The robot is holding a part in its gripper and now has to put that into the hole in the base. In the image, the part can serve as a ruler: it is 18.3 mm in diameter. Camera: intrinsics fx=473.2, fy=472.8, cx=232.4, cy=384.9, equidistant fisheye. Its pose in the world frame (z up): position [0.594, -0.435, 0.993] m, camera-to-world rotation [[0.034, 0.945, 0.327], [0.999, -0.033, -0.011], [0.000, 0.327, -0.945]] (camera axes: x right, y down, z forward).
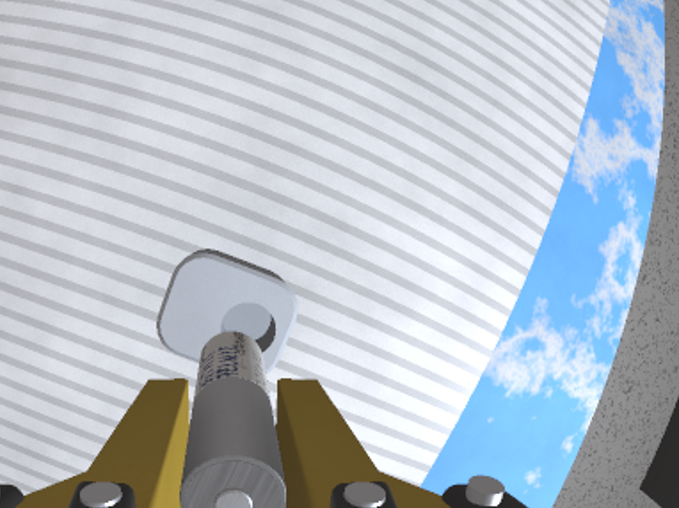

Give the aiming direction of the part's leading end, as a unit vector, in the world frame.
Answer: [-0.09, 0.00, -1.00]
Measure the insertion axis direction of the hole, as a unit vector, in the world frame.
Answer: [0.00, 0.00, -1.00]
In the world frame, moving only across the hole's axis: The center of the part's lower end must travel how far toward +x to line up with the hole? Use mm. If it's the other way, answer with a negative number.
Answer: 0
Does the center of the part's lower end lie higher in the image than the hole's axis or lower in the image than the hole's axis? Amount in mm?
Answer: 0 mm
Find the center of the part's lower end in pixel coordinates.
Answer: (231, 360)
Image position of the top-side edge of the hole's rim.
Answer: (248, 302)
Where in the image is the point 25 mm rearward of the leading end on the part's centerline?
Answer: (231, 398)
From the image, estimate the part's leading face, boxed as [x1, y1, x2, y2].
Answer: [200, 330, 262, 389]
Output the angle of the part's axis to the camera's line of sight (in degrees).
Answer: 21
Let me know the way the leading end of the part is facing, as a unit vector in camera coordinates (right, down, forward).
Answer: [-0.01, -0.41, 0.91]
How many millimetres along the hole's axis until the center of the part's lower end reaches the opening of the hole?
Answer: Can't tell exactly from nearly end-on: roughly 26 to 45 mm. A side view would settle it.
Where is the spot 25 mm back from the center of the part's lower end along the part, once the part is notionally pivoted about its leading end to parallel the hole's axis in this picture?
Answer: (231, 389)
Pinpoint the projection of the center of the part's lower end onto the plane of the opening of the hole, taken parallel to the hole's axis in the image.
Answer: (231, 330)
